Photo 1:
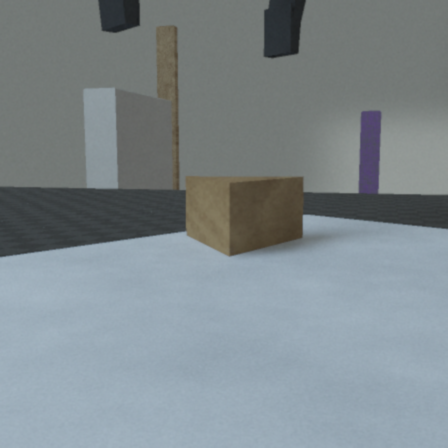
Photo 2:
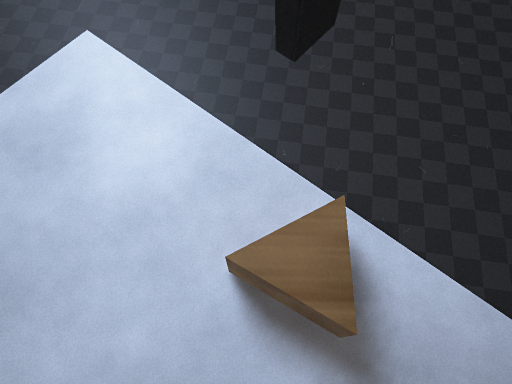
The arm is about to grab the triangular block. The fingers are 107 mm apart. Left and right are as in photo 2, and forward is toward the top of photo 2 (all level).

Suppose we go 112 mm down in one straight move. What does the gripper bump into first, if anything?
The table
